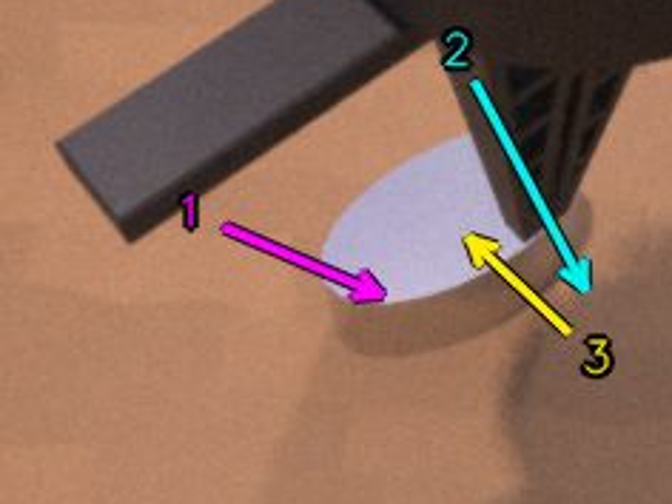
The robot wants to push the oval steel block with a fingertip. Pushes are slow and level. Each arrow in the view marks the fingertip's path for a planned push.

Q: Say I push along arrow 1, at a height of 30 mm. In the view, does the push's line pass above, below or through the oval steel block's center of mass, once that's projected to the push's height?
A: Below it

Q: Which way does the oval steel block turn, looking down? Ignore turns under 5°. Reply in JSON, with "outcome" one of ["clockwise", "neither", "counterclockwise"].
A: {"outcome": "counterclockwise"}
